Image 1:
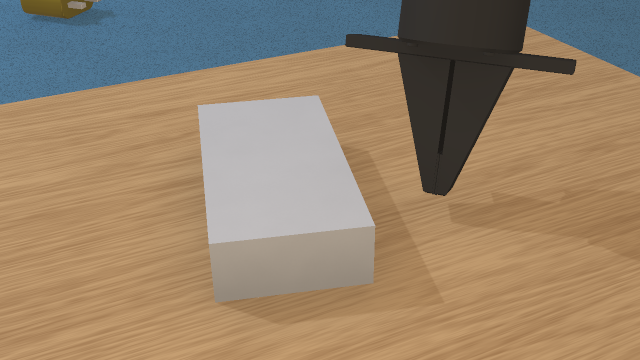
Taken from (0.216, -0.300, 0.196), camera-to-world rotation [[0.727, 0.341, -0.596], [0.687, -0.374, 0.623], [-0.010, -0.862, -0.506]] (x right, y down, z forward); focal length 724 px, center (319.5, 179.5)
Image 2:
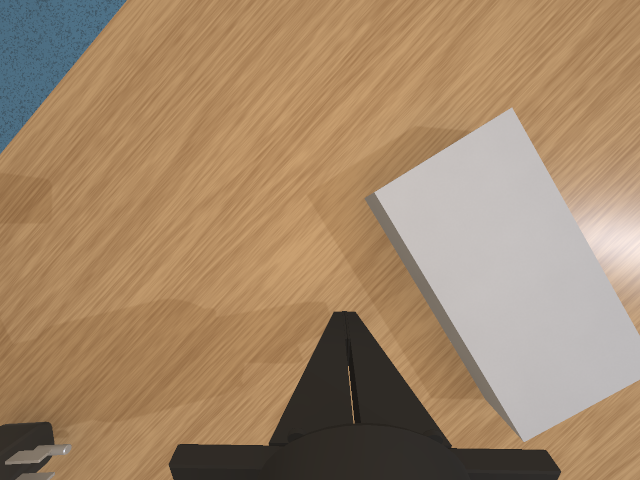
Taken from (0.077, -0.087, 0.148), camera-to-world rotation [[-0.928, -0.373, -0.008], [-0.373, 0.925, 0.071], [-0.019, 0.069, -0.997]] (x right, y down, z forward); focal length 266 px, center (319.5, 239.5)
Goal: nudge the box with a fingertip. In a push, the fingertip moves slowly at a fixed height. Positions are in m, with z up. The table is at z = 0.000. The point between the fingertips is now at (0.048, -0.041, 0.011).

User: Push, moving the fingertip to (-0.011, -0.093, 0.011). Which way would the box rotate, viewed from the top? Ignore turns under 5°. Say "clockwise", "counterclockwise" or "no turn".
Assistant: no turn
